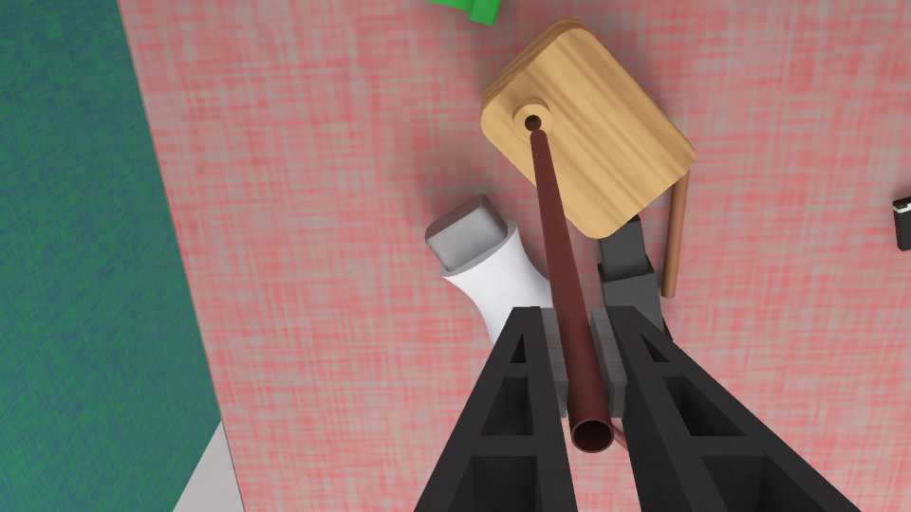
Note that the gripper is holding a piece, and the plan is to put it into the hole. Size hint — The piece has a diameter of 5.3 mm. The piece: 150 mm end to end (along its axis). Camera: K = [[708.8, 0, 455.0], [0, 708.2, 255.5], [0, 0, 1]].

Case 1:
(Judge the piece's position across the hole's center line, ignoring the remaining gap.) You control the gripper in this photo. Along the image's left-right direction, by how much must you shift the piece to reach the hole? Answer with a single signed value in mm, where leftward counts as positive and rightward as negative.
+0.6 mm
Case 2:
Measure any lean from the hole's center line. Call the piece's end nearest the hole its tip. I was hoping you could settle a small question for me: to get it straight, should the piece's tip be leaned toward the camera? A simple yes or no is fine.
Yes
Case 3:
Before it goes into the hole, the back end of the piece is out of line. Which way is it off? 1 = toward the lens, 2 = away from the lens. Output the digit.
1
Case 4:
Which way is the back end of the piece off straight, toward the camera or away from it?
Toward the camera, by 2°.
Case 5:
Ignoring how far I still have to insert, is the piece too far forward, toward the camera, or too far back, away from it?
It's too far forward.
